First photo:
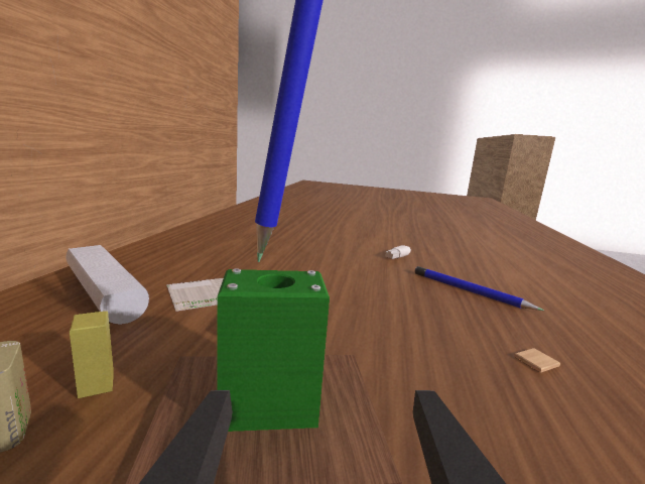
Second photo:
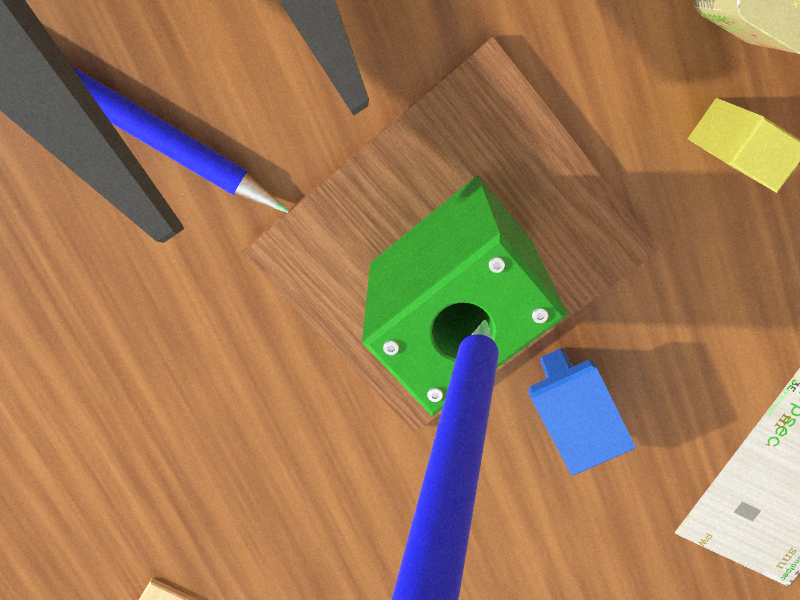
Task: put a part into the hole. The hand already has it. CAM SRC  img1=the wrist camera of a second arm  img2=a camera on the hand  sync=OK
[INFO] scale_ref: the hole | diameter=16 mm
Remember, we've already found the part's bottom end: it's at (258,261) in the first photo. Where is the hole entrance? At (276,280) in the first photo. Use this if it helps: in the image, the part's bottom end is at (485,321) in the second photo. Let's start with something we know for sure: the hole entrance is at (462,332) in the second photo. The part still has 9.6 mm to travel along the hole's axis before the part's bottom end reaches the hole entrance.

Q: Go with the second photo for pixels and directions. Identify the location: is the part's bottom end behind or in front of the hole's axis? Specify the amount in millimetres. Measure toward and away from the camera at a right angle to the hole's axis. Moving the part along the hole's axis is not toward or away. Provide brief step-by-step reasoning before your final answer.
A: The second photo: leading end at (485,321), hole at (462,332)
The first photo: leading end at (258,261), hole at (276,280)
Let g be the gap along the axis, d the offset away from the second photo's camera, and s the offset to the right in the second photo
s ≈ 6.1 mm
In the second photo it looks -1.6 mm out along the axis: 0.4 g + 0.92 d - 0.03 s = -1.6
In the first photo it looks 8.0 mm out along the axis: 0.93 g + 0.34 d + 0.17 s = 8.0
Solving: g = 9.6 mm, d = -5.7 mm
So: 5.7 mm in front
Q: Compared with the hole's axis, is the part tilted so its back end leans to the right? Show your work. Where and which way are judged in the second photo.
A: Leading end at (485,321)
50 mm back along its center line: (463,422)
If it were straight, that would be at (509,419)
The difference has a component of 45.5 px to the left
At about 5.16 px/mm, that's 45.5 / 5.16 = 8.8 mm
Its back end leans asin(8.8 / 50) = 10° that way, so its leading end points to the right
So: no
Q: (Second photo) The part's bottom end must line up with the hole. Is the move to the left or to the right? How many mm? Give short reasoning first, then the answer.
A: Leading end at (485,321), hole at (462,332)
Gap along the axis ≈ 9.6 mm
Pushed straight in, it lands at (481,307)
Its miss has a component of 23.6 px to the right
Scale that way ≈ 3.86 px/mm
Offset = 23.6 / 3.86 = 6.1 mm
So: 6.1 mm left
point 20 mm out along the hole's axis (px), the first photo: (278,237)
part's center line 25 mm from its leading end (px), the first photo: (269,207)
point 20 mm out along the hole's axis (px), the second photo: (468,364)
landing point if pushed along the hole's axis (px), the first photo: (257,282)
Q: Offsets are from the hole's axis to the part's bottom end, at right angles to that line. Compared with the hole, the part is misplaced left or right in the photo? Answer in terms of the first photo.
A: Left
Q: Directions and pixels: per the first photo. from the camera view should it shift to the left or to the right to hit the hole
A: to the right
